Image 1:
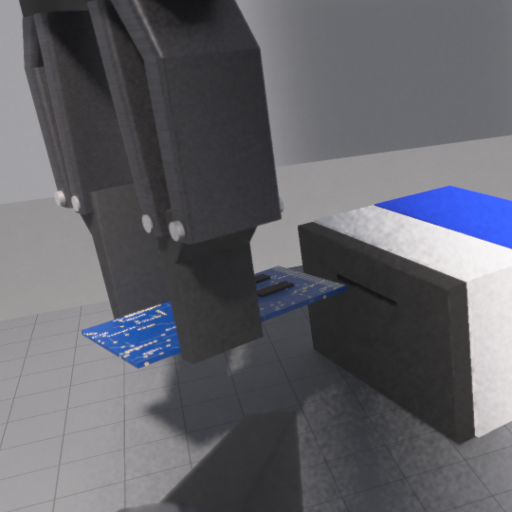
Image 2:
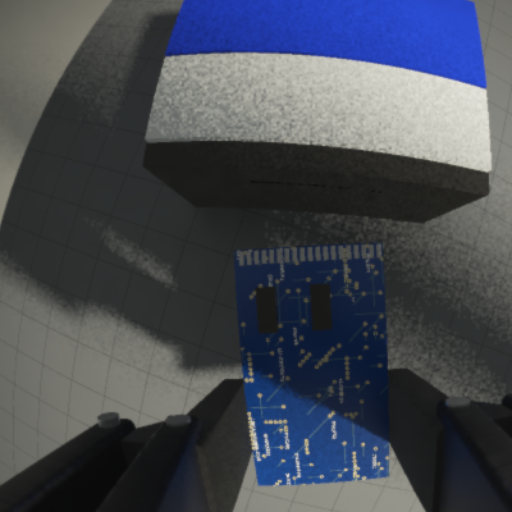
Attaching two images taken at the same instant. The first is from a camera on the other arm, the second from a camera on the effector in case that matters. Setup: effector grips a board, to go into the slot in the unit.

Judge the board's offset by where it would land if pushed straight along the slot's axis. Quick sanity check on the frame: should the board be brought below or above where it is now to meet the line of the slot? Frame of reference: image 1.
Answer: Below
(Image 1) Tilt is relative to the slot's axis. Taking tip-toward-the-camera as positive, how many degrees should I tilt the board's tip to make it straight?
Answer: 6.3 degrees
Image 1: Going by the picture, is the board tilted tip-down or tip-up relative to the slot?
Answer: tip-up
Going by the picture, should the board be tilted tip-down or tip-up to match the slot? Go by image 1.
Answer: tip-down
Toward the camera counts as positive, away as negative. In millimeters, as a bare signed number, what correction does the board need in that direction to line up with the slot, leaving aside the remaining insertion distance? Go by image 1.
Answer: -2.4
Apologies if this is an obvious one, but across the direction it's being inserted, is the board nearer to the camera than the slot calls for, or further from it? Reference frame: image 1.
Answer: nearer
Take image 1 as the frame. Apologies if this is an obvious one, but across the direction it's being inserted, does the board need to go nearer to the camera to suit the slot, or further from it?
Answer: further
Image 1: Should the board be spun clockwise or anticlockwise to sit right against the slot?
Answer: clockwise
